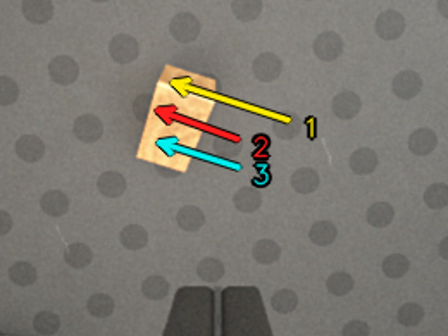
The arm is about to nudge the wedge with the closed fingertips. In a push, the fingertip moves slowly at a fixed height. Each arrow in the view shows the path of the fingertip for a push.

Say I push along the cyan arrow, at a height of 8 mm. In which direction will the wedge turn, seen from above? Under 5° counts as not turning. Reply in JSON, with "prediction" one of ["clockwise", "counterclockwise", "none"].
{"prediction": "clockwise"}
